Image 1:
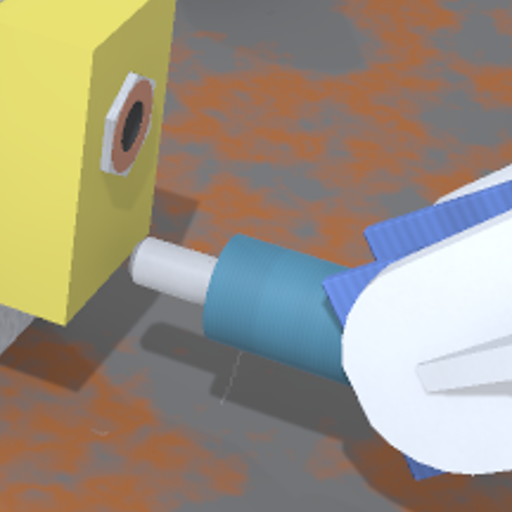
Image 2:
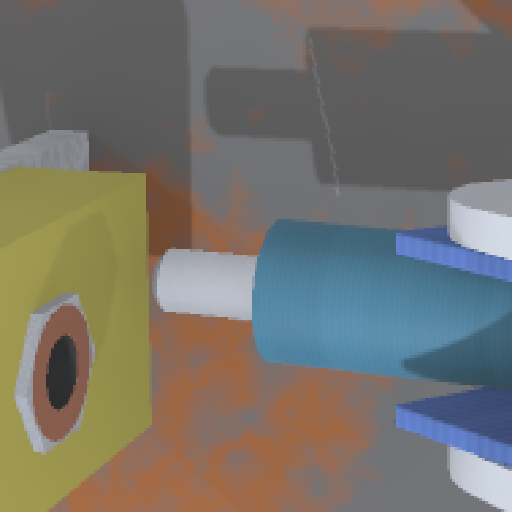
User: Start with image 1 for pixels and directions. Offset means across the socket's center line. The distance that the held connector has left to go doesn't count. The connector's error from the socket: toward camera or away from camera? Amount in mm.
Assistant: Away from camera, 12.2 mm.
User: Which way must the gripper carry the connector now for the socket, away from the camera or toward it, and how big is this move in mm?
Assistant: Toward the camera, 12.2 mm.
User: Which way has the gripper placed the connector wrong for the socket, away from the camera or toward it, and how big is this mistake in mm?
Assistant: Away from the camera, 12.2 mm.
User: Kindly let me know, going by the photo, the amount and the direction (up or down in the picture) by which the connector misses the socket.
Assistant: Down, 13.9 mm
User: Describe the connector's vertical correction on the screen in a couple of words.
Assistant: Move it up
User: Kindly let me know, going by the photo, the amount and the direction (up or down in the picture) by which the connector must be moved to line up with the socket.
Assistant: Up, 13.9 mm
